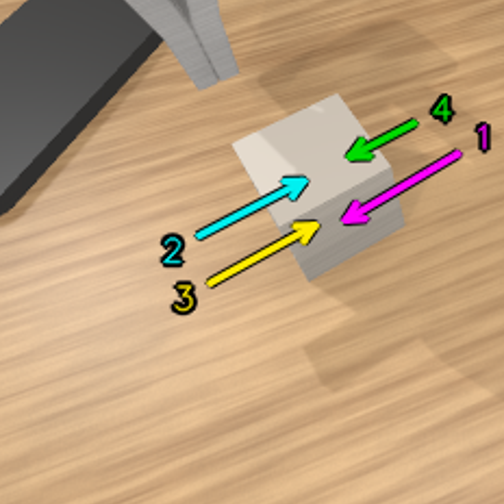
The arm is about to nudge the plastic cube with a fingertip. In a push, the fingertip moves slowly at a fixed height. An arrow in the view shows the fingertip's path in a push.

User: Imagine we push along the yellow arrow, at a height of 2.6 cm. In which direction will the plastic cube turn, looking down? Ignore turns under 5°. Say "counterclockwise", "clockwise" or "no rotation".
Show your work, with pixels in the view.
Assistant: The push goes from (210, 283) to (314, 225).
In the view, it goes mostly right.
The center of mass is at (323, 187). Projected to the push's height, it's at (319, 178).
The push's line passes below the center of mass.
Pushing right, below the center of mass, turns it counterclockwise.
Answer: counterclockwise
